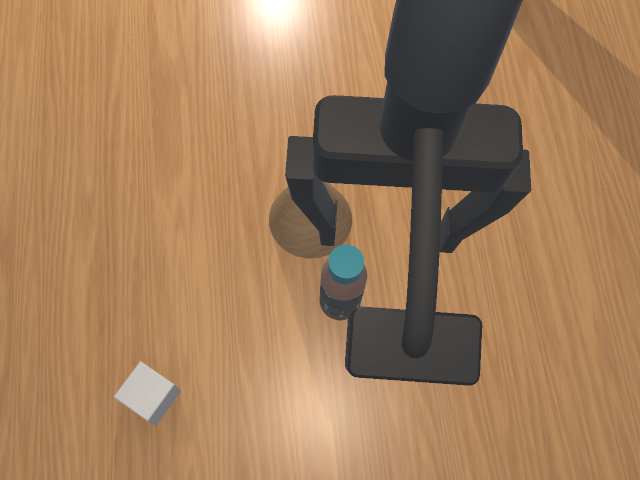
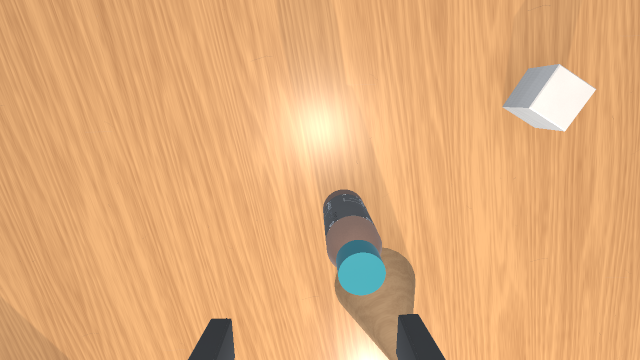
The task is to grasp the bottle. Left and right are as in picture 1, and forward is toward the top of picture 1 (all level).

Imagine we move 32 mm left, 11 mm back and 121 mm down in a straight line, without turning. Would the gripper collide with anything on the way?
No.
